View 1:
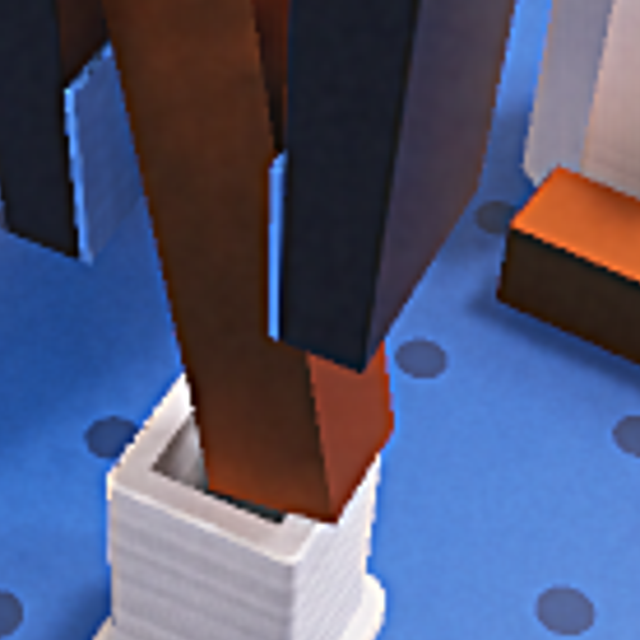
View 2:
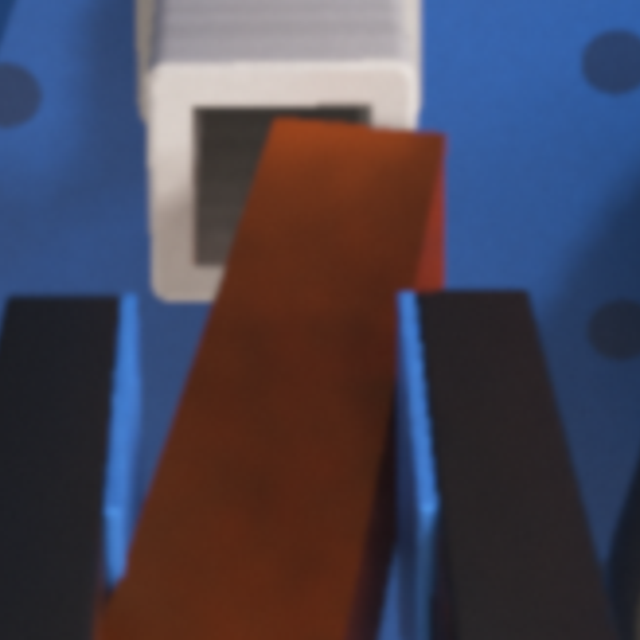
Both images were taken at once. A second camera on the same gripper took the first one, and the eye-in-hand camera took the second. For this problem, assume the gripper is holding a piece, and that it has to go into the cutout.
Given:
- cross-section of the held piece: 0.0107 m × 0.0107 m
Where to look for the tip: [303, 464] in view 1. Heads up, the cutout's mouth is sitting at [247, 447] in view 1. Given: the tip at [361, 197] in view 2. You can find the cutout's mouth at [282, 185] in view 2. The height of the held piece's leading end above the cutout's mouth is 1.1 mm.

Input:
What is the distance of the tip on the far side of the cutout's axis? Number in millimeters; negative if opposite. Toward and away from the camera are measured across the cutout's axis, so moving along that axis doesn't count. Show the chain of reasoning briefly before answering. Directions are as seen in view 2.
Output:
View 2: tip at [361, 197], cutout at [282, 185]
View 1: tip at [303, 464], cutout at [247, 447]
Let g be the gap along the axis, d the offset away from view 2's camera, and s the offset to the right in view 2
s ≈ 4.9 mm
In view 2 it looks 0.8 mm out along the axis: 0.51 g + 0.86 d - 0.03 s = 0.8
In view 1 it looks -1.0 mm out along the axis: 0.65 g - 0.7 d - 0.3 s = -1.0
Solving: g = 1.2 mm, d = 0.4 mm
Answer: 0.4
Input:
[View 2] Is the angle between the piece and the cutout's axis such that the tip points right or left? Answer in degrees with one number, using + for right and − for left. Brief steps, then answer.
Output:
Tip at [361, 197]
30 mm back along its center line: [277, 521]
If it were straight, that would be at [387, 520]
The difference has a component of 109.9 px left
At about 19.91 px/mm, that's 109.9 / 19.91 = 5.5 mm
Its rear end leans asin(5.5 / 30) = 11° that way, so its tip points right
Answer: 11
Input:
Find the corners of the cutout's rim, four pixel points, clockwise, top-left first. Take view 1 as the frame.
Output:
[217, 374], [344, 426], [279, 526], [148, 470]
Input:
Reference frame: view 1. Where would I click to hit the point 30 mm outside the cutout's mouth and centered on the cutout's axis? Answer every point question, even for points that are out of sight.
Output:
[261, 154]
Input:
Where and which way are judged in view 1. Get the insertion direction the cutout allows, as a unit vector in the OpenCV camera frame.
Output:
[-0.03, 0.67, 0.74]
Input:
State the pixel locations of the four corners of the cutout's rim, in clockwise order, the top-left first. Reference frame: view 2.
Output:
[190, 106], [372, 103], [372, 264], [194, 266]
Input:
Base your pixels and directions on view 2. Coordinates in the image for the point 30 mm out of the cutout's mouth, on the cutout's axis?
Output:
[289, 503]
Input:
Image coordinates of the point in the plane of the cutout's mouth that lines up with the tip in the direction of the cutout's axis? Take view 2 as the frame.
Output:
[360, 187]
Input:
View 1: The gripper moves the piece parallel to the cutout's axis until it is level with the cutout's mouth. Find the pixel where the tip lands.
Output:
[303, 473]
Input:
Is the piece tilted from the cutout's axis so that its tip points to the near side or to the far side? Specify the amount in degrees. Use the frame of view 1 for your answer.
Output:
Near side, 4 deg
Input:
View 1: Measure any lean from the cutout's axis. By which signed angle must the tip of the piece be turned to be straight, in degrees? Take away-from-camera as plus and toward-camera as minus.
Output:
+4°
